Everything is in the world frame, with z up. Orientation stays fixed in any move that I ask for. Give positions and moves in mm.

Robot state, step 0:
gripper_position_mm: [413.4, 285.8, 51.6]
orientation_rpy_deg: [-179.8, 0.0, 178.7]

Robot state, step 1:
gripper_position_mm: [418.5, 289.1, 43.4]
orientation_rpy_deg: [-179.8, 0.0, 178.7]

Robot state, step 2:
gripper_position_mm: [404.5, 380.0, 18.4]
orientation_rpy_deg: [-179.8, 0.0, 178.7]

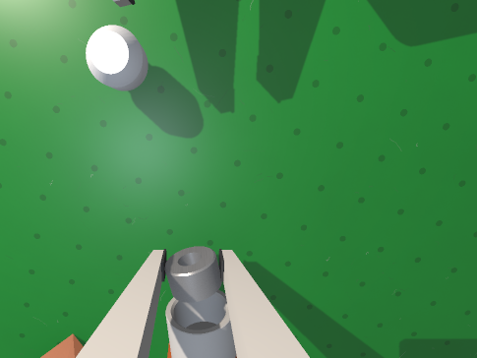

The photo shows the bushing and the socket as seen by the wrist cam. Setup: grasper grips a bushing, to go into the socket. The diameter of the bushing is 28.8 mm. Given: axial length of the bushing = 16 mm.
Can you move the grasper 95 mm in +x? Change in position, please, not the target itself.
[95.0, 0.0, 0.0]
